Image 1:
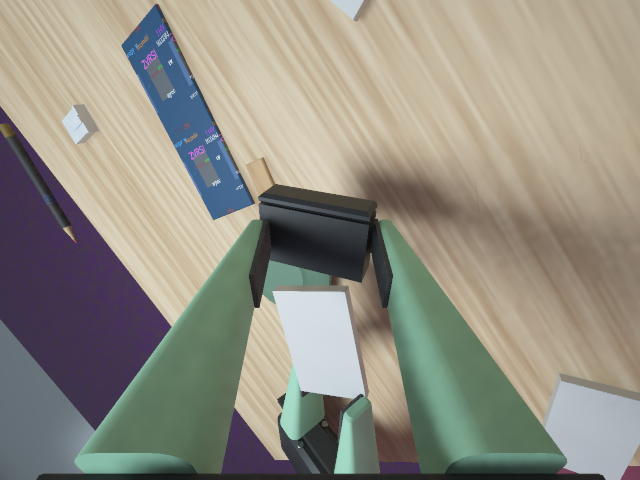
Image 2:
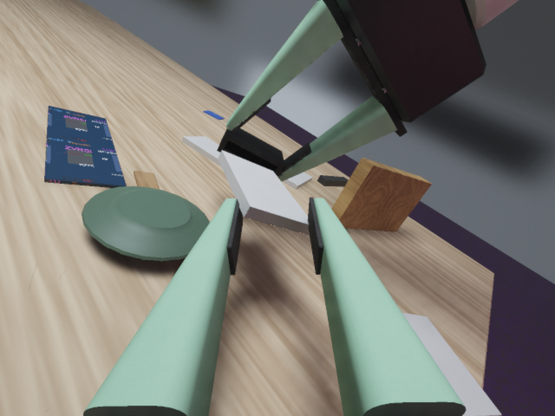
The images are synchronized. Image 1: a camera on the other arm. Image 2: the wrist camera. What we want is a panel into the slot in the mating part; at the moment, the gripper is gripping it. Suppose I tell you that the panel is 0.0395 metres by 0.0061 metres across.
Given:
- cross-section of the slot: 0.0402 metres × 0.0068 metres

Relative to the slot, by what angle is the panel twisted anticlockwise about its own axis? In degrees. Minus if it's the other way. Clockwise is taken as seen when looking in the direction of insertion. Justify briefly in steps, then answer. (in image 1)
Across its tip, its midline runs from [275, 288] to [346, 288]
Matched to the slot, that would run from [275, 288] to [346, 288]
So it's rolled about 0°
Final answer: 0
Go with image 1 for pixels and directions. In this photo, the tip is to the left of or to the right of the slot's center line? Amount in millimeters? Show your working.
Tip at [309, 288], slot at [315, 261]
Gap along the axis ≈ 17.0 mm
Pushed straight in, it lands at [309, 260]
Its miss has a component of 5.7 px to the left
Scale that way ≈ 2.13 px/mm
Offset = 5.7 / 2.13 = 2.7 mm
Final answer: left, 2.7 mm
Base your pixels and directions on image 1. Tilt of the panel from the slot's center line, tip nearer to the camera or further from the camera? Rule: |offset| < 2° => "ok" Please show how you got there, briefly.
Tip at [309, 288]
50 mm back along its center line: [328, 367]
If it were straight, that would be at [307, 356]
The difference has a component of 13.4 px nearer to the camera
At about 1.47 px/mm, that's 13.4 / 1.47 = 9.1 mm
Its rear end leans asin(9.1 / 50) = 10° that way, so its tip points further from the camera
Final answer: further
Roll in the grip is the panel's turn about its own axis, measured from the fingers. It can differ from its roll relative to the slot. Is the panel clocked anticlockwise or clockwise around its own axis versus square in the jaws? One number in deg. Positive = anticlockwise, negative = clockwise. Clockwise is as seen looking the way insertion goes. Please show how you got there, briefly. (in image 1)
Across its tip, its midline runs from [275, 288] to [346, 288]
Square in the fingers, that would run from [288, 278] to [334, 300]
So it's rolled about 31° clockwise
Final answer: -31
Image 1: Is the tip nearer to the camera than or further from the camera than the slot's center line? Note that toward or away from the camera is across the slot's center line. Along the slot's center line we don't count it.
further
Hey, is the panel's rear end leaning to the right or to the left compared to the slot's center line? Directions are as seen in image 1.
right
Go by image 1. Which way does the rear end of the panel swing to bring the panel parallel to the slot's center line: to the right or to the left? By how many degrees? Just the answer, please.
left, 14°
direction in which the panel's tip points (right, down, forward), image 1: [-0.20, -0.92, -0.33]
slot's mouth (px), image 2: [251, 158]
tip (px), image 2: [246, 165]
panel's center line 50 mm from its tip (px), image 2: [270, 203]
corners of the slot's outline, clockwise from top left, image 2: [228, 140], [277, 166], [273, 174], [224, 148]
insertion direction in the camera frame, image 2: [-0.06, -0.51, 0.86]
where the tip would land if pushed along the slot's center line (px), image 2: [247, 156]
